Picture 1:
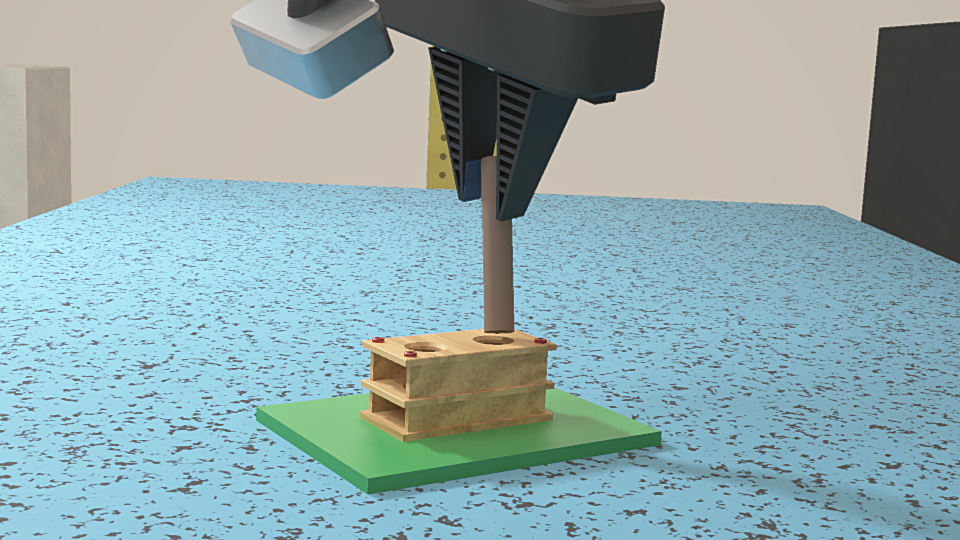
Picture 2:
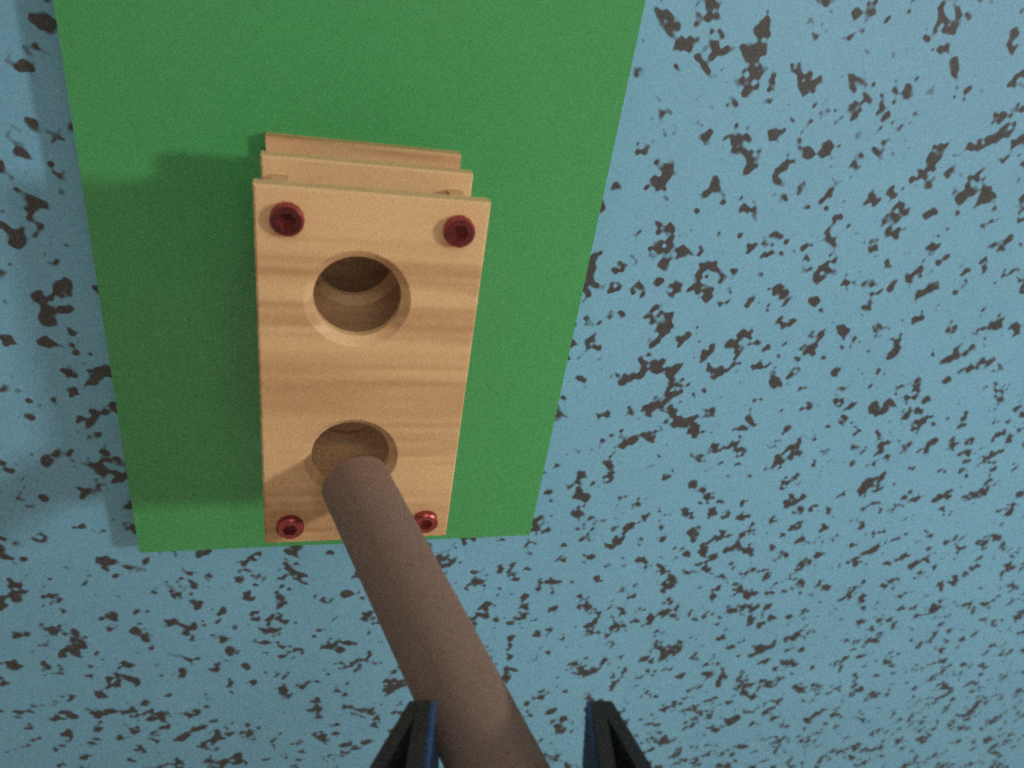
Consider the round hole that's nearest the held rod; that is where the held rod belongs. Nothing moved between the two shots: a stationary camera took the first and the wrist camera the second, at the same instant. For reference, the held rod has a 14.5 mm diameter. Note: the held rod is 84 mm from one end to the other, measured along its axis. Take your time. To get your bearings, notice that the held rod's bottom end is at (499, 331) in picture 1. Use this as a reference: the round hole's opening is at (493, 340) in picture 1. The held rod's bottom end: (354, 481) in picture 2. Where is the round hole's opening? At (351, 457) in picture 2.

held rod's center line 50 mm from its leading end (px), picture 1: (497, 228)
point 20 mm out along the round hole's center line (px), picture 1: (495, 298)
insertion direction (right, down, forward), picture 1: [-0.04, 0.99, 0.17]
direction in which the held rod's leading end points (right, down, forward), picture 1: [0.02, 0.99, -0.17]
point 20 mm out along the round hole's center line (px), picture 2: (354, 521)
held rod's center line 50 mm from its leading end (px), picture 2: (456, 686)
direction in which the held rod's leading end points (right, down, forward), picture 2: [-0.48, -0.61, 0.63]
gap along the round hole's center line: 3.5 mm
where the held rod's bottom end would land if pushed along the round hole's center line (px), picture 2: (354, 471)
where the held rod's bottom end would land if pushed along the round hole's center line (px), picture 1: (499, 339)
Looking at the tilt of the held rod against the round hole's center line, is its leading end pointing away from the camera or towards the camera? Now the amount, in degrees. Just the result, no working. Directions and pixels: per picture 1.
towards, 19 degrees
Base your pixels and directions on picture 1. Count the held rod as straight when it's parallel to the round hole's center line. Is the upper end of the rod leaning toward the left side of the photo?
Yes
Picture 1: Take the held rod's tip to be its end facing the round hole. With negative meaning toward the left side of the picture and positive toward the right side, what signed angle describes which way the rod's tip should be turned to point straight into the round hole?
-4°
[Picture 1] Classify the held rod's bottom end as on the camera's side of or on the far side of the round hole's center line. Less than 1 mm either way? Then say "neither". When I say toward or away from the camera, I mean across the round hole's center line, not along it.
far side
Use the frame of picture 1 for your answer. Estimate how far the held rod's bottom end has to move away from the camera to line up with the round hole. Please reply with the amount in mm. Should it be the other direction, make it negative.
-2.7
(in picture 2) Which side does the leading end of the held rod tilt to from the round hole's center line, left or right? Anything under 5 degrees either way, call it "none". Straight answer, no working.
left
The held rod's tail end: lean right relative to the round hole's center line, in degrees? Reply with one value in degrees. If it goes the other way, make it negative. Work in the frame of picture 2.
17
